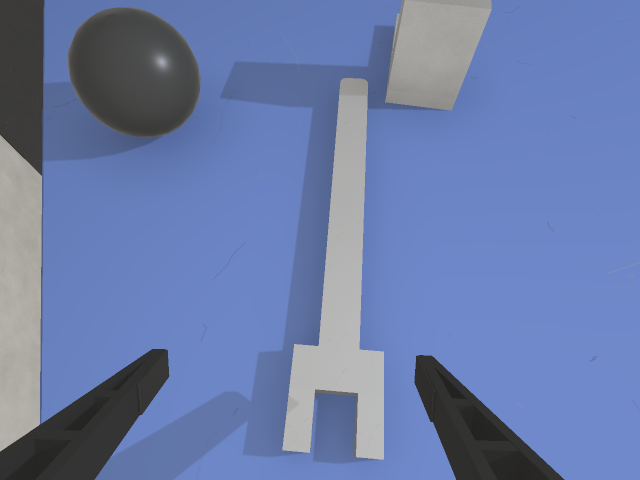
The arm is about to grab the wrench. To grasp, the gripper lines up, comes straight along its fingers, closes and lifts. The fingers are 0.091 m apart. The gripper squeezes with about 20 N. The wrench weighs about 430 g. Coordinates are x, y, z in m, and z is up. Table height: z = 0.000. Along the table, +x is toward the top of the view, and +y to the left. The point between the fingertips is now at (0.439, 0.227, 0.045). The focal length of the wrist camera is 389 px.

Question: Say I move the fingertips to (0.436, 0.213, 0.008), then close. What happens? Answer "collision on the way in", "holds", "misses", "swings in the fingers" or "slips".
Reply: swings in the fingers
